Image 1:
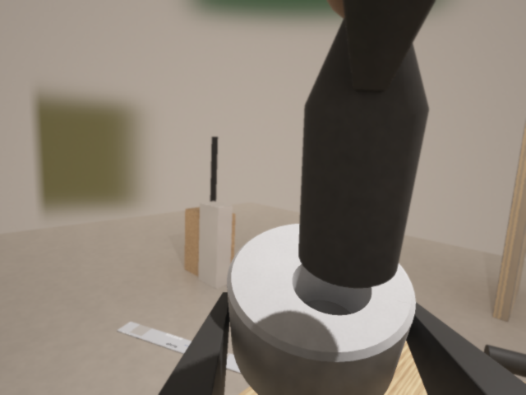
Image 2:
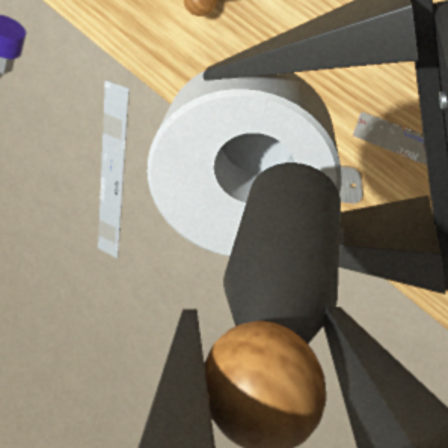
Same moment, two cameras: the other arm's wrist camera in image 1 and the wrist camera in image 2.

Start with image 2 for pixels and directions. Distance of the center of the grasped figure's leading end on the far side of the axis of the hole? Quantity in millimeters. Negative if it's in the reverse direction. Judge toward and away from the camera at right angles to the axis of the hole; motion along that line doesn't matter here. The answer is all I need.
-2.0
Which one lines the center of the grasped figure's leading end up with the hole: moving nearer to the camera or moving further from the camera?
further
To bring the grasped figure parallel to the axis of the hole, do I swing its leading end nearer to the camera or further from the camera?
further
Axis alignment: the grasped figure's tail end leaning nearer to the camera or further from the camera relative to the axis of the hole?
further
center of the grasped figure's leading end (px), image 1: (345, 257)
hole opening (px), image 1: (331, 283)
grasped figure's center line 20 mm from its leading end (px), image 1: (354, 187)
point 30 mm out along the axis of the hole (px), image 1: (342, 206)
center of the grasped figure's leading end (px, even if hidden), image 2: (294, 200)
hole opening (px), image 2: (253, 169)
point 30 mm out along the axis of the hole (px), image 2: (248, 219)
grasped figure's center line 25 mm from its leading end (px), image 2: (284, 254)
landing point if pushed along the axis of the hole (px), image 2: (293, 165)
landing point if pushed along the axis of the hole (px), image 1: (336, 313)
